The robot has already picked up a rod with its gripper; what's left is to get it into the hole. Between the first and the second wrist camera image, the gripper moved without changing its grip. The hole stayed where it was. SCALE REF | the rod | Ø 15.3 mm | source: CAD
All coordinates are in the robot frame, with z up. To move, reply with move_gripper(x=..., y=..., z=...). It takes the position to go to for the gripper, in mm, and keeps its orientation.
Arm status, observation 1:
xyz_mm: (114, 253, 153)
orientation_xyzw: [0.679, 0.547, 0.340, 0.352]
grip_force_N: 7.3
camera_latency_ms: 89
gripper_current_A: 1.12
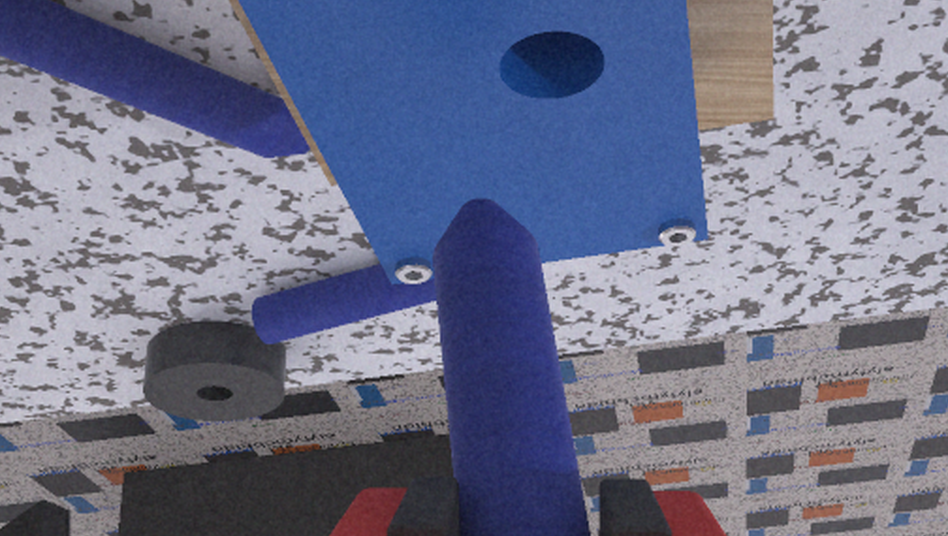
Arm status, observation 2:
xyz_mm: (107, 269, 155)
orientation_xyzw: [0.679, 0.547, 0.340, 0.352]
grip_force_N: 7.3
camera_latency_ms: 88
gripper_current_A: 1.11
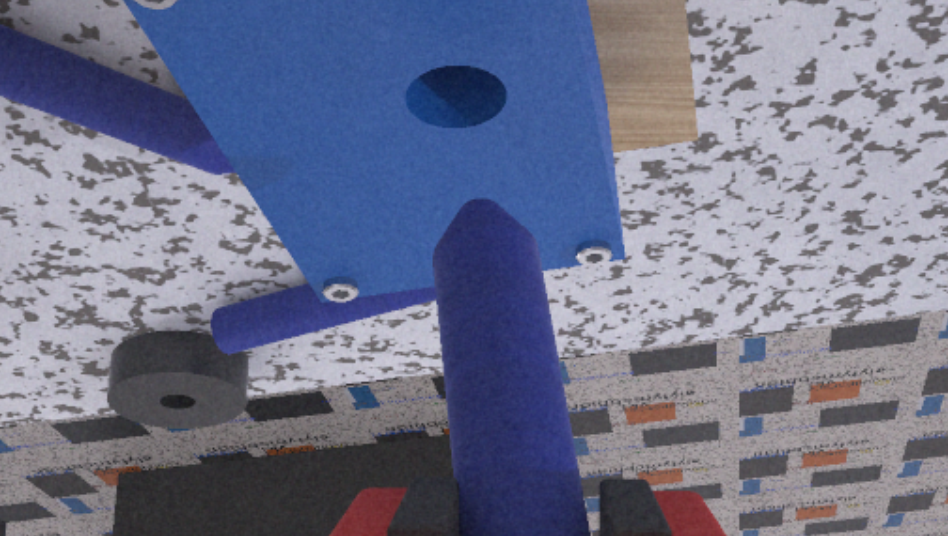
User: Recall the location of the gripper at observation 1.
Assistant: (114, 253, 153)
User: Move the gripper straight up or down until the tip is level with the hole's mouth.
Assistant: move_gripper(x=107, y=269, z=136)
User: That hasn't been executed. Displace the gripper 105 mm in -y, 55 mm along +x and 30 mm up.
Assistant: move_gripper(x=162, y=164, z=185)
